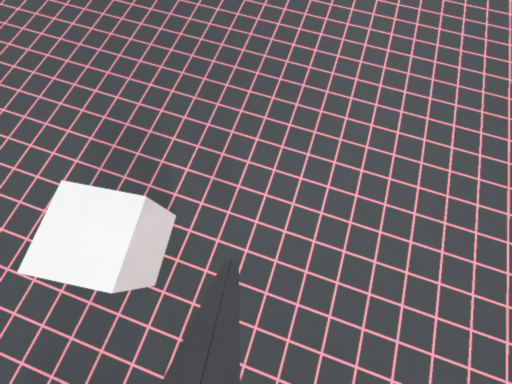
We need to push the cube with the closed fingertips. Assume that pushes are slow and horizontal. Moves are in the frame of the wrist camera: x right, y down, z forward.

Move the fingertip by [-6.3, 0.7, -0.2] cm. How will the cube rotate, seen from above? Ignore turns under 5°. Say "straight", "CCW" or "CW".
CW

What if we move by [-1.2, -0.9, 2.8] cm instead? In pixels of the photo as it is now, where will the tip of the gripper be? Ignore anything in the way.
[217, 232]
